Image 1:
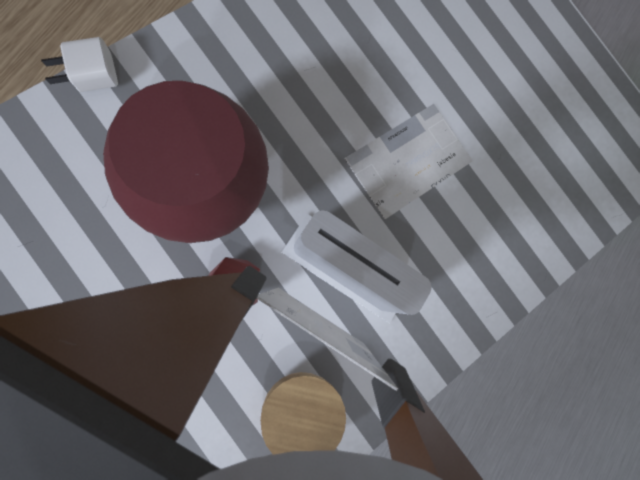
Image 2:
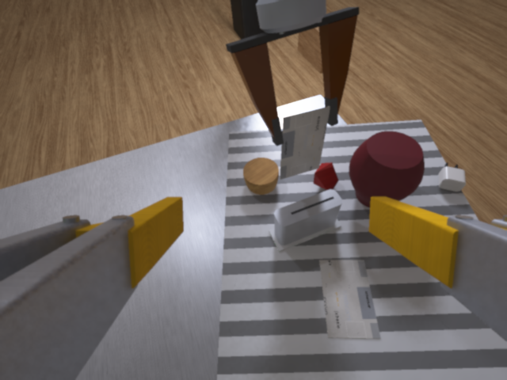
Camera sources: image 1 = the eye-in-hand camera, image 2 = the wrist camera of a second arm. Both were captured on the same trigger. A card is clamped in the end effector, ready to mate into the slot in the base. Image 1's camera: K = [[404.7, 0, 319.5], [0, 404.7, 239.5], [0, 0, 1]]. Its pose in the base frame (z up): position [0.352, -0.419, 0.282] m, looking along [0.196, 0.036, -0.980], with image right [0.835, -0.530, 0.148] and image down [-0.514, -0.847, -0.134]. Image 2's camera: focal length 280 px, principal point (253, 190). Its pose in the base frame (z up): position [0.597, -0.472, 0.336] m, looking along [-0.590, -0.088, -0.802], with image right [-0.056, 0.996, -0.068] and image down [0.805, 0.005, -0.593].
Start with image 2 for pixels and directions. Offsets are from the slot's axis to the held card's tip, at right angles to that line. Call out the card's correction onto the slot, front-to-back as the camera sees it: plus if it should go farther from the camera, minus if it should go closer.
-35.5 mm
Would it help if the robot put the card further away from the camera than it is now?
No
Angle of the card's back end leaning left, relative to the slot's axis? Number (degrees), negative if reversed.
-0.4
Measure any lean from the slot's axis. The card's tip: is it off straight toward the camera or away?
Toward, by 7.9°.
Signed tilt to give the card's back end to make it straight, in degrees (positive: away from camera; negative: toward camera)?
-7.9°
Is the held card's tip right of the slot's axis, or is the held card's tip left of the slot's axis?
Left
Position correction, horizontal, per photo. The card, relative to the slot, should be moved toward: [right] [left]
Right
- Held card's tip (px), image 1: (320, 316)
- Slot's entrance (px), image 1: (359, 257)
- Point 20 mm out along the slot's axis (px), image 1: (368, 253)
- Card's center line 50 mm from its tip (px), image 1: (323, 328)
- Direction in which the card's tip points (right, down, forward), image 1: [-0.02, 0.09, 1.00]
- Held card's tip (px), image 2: (299, 173)
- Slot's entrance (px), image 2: (312, 205)
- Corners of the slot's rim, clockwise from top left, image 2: (290, 212), (332, 196), (334, 198), (291, 214)
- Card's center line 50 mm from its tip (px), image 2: (303, 140)
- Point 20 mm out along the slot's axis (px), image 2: (314, 195)
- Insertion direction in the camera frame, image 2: [0.07, 0.59, 0.80]
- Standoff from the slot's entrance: 12.4 mm
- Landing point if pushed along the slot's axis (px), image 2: (299, 180)
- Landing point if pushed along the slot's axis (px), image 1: (317, 314)
